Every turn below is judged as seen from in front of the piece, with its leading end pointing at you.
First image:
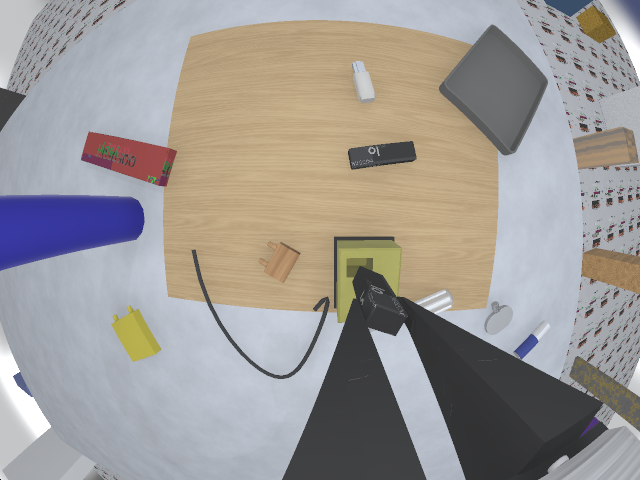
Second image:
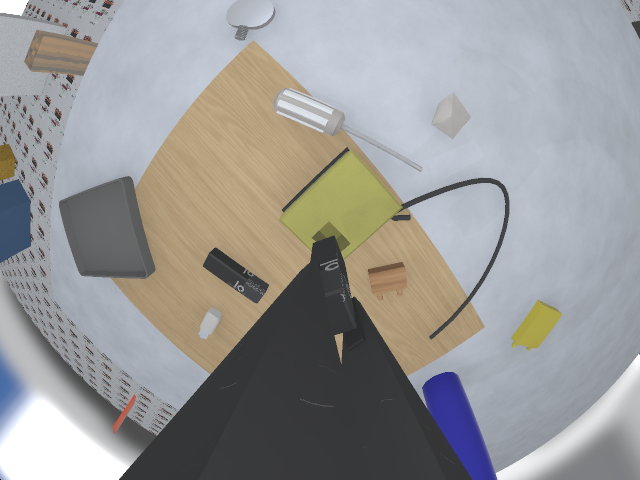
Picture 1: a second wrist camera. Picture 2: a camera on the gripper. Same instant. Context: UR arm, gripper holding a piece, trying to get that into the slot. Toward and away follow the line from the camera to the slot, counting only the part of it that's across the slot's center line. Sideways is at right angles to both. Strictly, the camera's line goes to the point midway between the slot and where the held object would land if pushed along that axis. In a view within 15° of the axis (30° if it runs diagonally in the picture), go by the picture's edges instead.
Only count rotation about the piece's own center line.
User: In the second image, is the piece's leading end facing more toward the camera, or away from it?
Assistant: Away
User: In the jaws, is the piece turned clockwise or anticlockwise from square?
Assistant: Anticlockwise
